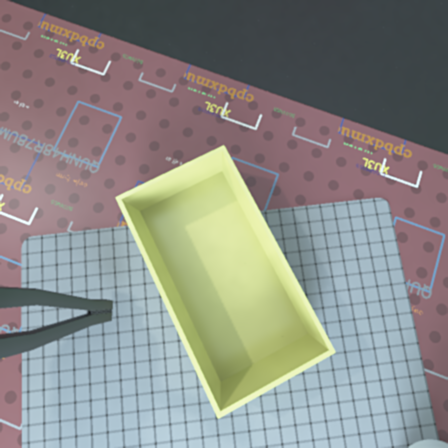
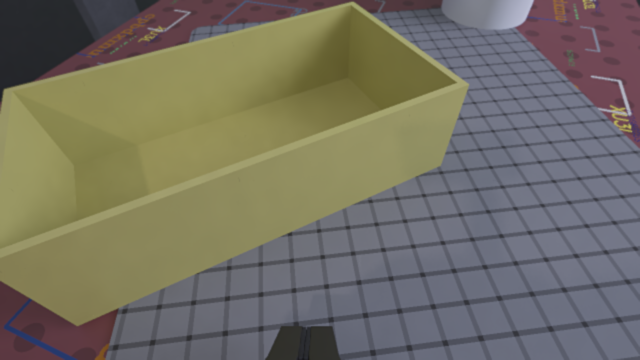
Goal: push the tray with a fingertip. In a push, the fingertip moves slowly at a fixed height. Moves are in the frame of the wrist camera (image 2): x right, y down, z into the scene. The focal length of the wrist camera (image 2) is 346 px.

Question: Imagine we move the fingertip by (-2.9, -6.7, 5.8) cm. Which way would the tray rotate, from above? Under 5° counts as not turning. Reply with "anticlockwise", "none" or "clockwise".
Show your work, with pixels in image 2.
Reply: The push goes from (307, 342) to (258, 171).
In image 2, it goes mostly up.
The center of mass is at (245, 141).
The push's line passes through the center of mass.
Pushing up, through the center of mass, slides it with almost no turn.
Answer: none
